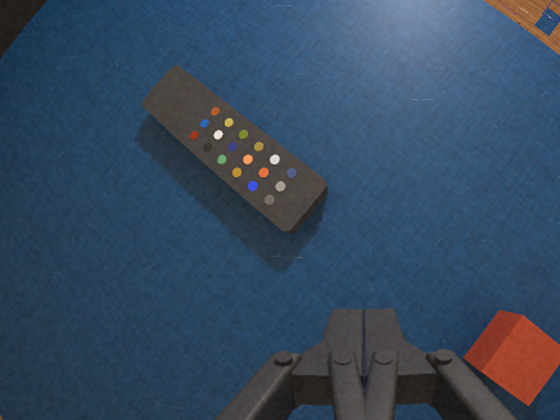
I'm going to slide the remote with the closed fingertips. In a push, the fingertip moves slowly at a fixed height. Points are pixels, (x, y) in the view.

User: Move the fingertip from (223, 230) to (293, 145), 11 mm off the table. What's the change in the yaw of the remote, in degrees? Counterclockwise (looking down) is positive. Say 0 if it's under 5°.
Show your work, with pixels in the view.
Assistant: In the view, it goes mostly up.
The center of mass is at (225, 141).
The push's line passes right of the center of mass.
Pushing up, right of the center of mass, turns it counterclockwise.
Answer: 34
